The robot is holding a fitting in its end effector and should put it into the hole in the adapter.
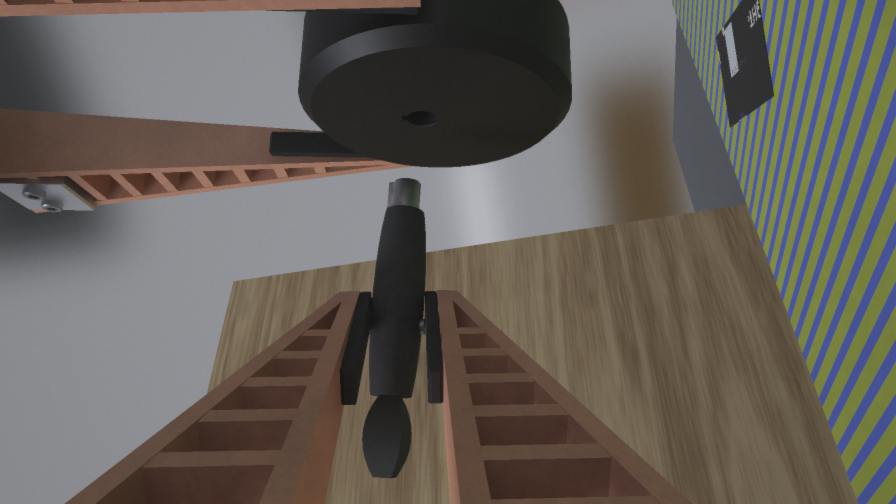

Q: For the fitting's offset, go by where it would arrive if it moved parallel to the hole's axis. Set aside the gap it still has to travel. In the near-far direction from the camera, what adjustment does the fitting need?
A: Move it nearer the camera.

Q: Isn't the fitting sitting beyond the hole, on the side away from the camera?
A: Yes

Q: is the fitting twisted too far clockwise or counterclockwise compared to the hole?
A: counterclockwise

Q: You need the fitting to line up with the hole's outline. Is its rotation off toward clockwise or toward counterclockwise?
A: It's off toward counterclockwise.

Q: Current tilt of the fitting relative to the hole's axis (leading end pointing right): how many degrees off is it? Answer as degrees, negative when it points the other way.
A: 2

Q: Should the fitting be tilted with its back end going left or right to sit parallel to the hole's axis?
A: Right

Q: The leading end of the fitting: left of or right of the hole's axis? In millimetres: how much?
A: Left, 2.4 mm

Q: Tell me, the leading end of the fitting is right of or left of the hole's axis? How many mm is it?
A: Left, 2.4 mm

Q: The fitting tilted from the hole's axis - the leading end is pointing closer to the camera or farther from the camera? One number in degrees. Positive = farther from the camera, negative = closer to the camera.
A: 0
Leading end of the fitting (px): (407, 183)
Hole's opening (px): (422, 118)
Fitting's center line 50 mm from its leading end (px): (385, 461)
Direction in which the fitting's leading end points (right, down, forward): [0.06, -0.95, 0.29]
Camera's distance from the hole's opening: 12.9 cm
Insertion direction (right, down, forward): [0.02, -0.96, 0.29]
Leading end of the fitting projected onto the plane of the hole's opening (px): (409, 126)
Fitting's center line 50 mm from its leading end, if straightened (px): (397, 461)
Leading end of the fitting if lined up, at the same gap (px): (420, 176)
